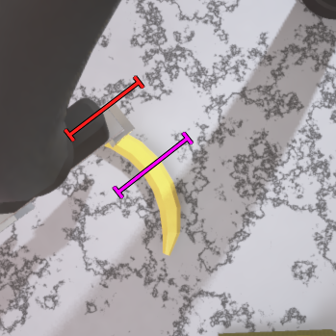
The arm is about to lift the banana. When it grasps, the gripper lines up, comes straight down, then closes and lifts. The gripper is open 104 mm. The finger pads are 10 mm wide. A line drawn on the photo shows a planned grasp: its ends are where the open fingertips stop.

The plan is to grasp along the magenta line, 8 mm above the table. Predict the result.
It's held firmly, and lifts cleanly.
